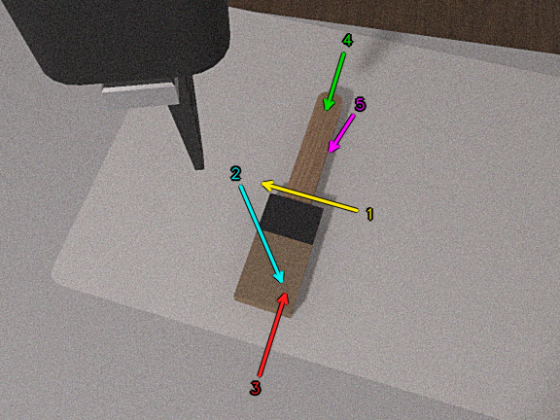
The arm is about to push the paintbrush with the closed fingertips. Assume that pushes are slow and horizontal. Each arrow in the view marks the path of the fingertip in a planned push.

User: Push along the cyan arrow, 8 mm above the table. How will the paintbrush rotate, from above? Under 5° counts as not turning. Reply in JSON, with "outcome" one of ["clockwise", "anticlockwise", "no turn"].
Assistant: {"outcome": "anticlockwise"}

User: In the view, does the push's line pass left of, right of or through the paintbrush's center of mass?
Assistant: Left of it

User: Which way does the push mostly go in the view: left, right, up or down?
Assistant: down
